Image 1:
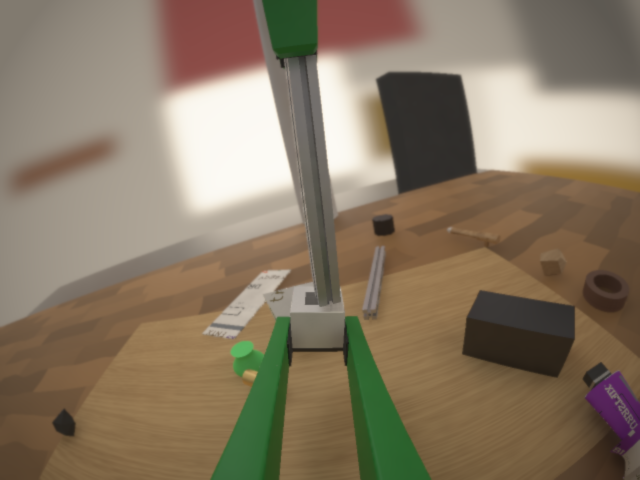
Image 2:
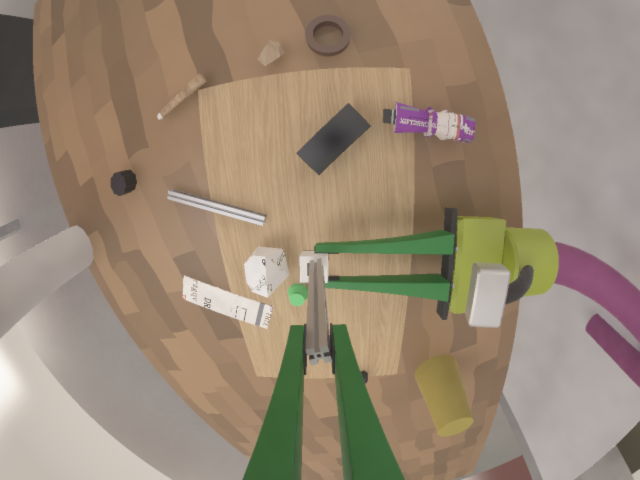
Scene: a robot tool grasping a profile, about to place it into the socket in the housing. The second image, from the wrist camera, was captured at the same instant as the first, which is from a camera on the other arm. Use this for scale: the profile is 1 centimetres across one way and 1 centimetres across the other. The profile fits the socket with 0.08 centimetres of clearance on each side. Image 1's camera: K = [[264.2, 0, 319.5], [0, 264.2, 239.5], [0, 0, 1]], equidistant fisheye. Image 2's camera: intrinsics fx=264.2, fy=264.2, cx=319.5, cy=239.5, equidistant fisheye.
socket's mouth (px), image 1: [317, 298]
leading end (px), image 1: [327, 298]
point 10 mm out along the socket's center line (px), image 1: [317, 279]
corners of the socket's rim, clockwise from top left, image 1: [305, 292], [329, 292], [330, 304], [304, 304]
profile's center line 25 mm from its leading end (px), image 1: [322, 250]
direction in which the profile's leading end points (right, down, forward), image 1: [0.11, 0.91, 0.39]
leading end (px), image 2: [316, 264]
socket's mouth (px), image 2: [313, 269]
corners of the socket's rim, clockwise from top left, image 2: [306, 263], [320, 263], [320, 276], [307, 275]
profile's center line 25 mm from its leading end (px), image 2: [316, 276]
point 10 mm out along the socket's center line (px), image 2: [312, 272]
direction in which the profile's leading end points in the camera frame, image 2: [-0.02, -0.26, 0.97]
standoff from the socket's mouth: 1.5 mm
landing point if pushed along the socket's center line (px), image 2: [316, 264]
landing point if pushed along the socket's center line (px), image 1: [327, 301]
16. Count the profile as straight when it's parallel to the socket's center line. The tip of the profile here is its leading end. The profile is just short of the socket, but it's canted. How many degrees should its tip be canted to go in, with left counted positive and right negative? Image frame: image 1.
+6°
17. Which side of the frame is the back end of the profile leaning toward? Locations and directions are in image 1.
Left
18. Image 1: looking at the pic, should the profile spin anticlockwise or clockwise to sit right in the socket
clockwise
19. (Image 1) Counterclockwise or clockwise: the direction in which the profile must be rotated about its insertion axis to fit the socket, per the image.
clockwise
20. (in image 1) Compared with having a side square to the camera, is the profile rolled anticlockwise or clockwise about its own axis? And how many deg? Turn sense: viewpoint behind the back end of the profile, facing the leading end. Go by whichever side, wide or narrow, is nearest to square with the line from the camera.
11° anticlockwise
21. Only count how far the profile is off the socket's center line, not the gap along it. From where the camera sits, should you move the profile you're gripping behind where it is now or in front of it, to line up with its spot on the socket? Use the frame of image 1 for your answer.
Behind
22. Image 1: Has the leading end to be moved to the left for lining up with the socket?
yes
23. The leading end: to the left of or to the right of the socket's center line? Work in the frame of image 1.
right
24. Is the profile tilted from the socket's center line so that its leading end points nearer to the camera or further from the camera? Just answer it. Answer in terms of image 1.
further
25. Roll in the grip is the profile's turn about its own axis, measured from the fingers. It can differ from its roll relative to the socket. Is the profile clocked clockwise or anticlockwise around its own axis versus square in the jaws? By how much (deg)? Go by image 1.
12° anticlockwise
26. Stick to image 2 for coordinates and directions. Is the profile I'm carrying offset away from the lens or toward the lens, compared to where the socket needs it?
It's offset toward the lens.
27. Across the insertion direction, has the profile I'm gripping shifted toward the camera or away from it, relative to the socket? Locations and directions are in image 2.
It has shifted toward the camera.
